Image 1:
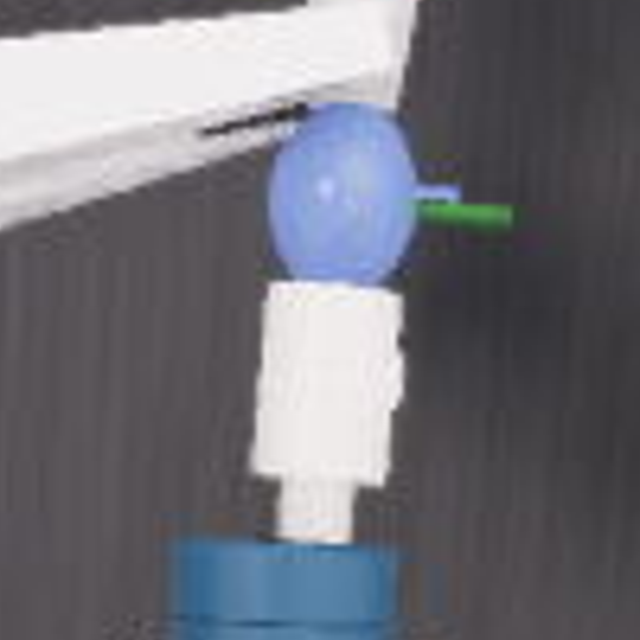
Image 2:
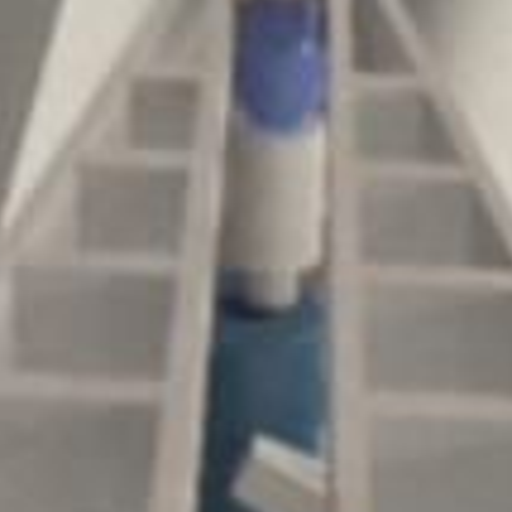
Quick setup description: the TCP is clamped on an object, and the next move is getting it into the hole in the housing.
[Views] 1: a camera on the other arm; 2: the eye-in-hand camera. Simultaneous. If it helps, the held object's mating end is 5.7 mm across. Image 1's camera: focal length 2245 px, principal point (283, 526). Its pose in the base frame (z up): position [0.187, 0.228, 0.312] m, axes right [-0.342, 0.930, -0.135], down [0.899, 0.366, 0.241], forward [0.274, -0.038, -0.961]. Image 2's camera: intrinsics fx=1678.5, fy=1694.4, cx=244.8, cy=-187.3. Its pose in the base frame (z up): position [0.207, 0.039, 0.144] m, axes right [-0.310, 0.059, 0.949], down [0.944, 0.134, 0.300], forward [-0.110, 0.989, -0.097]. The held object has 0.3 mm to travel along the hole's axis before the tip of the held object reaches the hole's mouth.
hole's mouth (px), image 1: (285, 543)
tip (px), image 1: (312, 541)
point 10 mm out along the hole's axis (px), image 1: (290, 416)
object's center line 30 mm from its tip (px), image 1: (347, 155)
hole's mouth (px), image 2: (245, 307)
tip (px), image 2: (270, 296)
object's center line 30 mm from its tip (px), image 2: (279, 22)
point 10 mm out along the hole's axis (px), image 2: (248, 218)
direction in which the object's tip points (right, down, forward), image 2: [-0.03, 0.99, 0.15]
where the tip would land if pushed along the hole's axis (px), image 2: (270, 298)
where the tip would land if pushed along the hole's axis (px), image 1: (312, 544)
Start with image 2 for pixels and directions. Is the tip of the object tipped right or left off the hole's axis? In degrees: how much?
0°
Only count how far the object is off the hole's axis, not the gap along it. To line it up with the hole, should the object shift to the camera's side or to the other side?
the camera's side
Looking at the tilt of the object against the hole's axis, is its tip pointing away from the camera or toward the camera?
toward
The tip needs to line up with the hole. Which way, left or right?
left
